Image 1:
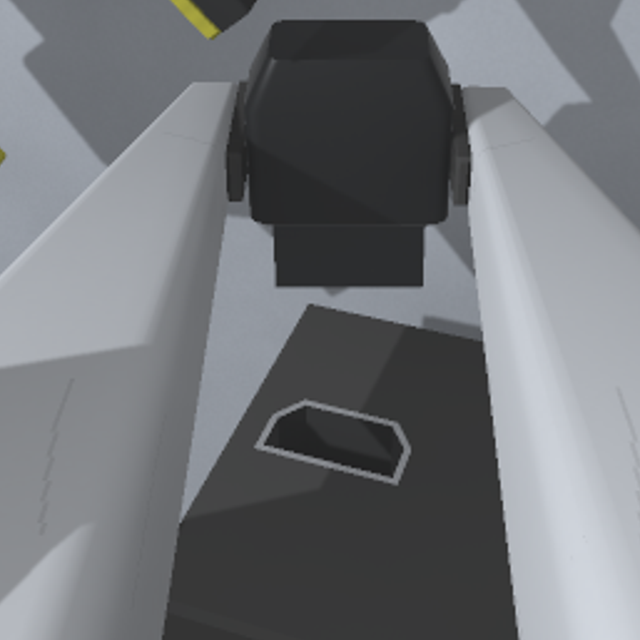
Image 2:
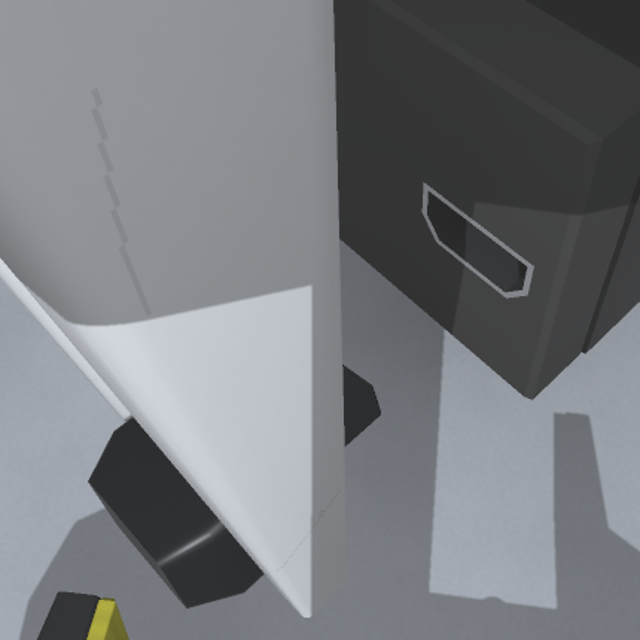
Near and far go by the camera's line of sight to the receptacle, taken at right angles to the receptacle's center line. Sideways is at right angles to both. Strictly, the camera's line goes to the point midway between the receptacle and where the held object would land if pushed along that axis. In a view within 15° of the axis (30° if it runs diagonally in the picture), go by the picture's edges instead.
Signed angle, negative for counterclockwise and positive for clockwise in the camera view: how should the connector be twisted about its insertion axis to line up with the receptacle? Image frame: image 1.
18°

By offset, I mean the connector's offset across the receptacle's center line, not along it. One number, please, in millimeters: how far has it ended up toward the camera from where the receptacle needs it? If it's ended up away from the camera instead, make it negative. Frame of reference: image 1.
-3.7 mm

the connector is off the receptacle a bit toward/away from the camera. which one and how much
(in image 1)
away, 3.7 mm

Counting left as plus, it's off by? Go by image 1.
-1.3 mm
